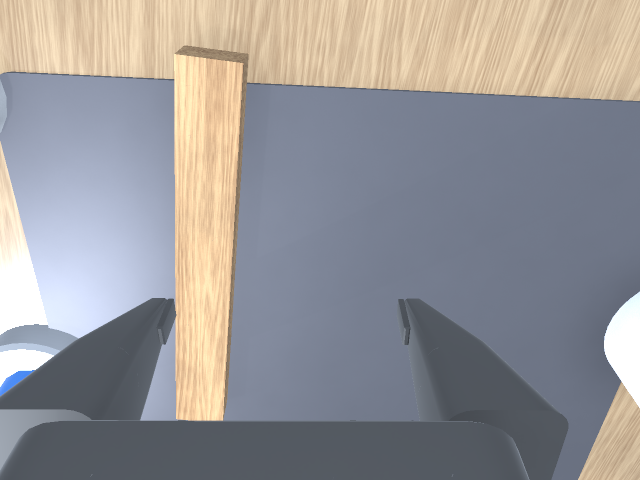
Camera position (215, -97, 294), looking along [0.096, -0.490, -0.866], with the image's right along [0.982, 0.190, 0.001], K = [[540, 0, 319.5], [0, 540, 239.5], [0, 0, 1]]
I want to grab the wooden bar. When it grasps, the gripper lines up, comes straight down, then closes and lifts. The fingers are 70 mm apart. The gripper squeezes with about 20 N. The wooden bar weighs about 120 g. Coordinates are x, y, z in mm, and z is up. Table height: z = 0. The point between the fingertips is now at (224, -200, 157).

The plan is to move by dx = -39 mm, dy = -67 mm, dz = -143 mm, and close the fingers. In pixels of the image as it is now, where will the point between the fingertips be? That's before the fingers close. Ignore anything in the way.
(217, 240)

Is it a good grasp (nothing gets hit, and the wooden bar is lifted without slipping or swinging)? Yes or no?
Yes

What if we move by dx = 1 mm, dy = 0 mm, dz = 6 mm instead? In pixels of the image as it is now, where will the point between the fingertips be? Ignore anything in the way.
(289, 318)

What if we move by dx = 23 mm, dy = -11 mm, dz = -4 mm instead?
(350, 336)

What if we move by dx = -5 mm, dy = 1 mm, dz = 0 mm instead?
(271, 301)

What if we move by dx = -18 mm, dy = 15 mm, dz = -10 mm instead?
(239, 240)
